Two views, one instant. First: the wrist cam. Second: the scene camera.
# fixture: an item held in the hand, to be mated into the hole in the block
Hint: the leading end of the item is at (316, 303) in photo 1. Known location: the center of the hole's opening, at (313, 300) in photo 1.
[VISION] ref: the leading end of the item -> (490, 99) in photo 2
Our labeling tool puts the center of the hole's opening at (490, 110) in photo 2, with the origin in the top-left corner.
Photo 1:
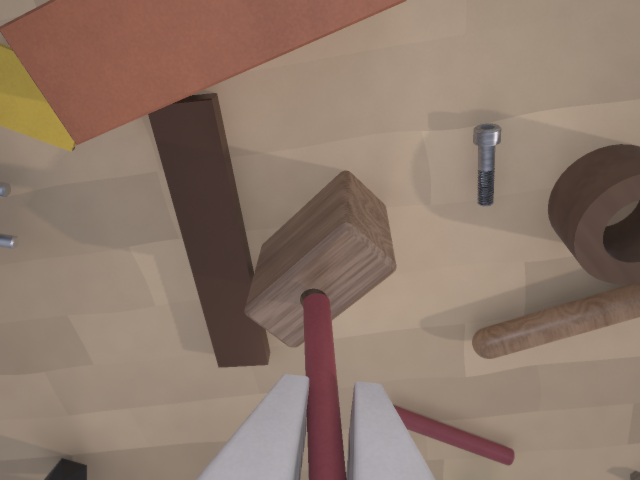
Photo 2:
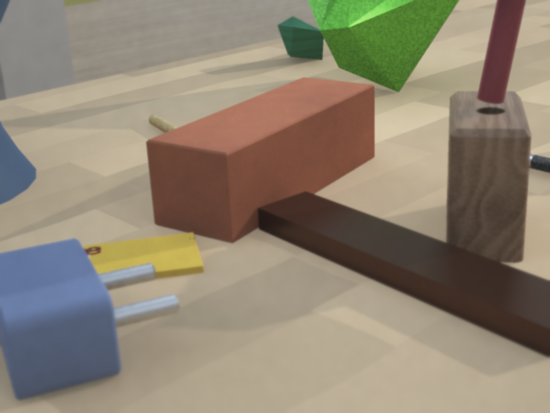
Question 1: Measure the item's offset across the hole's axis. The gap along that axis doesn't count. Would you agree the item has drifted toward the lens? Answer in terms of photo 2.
No

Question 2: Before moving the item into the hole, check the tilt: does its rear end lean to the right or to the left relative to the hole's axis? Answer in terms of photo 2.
right

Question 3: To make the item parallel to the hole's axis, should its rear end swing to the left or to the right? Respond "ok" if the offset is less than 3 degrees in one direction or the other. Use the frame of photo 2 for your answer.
left

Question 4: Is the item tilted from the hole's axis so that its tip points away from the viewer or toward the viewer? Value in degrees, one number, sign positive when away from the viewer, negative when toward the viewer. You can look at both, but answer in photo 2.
+1
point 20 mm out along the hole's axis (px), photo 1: (310, 350)
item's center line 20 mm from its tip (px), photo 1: (320, 362)
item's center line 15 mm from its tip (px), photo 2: (501, 45)
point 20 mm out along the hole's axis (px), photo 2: (494, 37)
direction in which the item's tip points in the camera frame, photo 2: [-0.09, 0.90, 0.42]
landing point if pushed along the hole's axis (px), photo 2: (489, 109)
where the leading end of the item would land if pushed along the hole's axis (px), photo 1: (316, 296)

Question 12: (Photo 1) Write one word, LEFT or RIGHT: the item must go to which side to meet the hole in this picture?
LEFT

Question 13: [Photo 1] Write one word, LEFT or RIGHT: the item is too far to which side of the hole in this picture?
RIGHT

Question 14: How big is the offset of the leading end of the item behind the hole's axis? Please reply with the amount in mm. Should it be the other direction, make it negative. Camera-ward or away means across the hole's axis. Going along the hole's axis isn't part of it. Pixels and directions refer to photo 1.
-1.2
